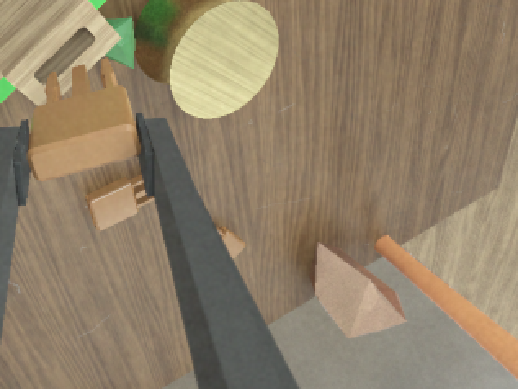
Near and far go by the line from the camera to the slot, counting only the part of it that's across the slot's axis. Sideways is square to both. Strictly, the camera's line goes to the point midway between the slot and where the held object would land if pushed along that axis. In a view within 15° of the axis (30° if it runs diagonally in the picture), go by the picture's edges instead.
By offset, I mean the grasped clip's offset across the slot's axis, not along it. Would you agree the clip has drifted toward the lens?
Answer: No
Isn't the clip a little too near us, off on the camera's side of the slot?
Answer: No
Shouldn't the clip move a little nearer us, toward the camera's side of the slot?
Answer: Yes
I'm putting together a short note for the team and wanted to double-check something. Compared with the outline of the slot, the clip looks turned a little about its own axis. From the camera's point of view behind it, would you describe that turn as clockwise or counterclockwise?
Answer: Clockwise
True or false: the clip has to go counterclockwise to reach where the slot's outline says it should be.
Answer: True.
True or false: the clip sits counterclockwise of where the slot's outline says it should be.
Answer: False.
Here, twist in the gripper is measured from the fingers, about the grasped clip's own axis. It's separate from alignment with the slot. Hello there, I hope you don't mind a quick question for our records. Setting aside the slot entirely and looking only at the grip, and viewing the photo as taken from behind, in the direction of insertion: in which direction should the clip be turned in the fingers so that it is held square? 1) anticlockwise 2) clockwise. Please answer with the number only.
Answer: 2
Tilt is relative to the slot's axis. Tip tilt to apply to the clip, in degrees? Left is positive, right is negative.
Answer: +11.9°
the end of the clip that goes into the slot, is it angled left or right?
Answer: right
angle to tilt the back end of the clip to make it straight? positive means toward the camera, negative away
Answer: -18.0°
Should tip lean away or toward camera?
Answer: toward
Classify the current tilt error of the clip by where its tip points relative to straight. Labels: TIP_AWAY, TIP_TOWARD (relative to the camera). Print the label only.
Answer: TIP_AWAY
